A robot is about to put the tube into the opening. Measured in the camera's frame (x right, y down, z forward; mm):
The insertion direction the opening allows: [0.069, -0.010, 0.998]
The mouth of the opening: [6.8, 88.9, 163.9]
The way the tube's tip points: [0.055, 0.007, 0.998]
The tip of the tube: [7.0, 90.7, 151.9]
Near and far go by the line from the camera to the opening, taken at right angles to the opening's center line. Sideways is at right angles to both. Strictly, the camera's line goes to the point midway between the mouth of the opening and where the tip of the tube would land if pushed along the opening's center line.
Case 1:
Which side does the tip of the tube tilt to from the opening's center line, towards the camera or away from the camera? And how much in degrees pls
away, 1°

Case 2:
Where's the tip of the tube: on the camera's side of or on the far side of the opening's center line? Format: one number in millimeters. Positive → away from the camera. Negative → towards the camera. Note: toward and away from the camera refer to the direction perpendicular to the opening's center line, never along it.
2

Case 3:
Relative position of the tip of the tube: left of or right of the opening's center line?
right

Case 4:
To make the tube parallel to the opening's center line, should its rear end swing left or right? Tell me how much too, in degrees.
left, 1°
